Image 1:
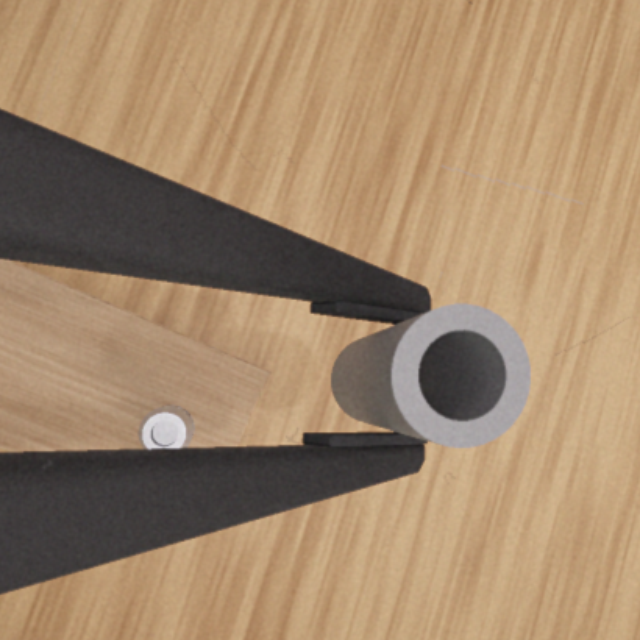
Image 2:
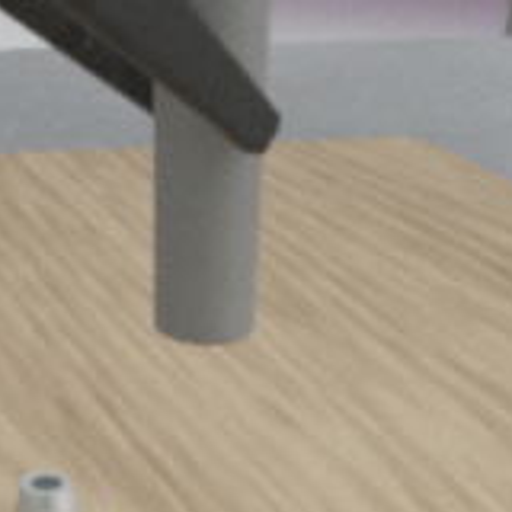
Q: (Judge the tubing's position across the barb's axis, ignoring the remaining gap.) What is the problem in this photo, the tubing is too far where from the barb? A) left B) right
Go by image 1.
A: B
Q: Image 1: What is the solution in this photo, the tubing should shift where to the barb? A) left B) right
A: A
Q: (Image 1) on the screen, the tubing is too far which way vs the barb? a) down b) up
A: b
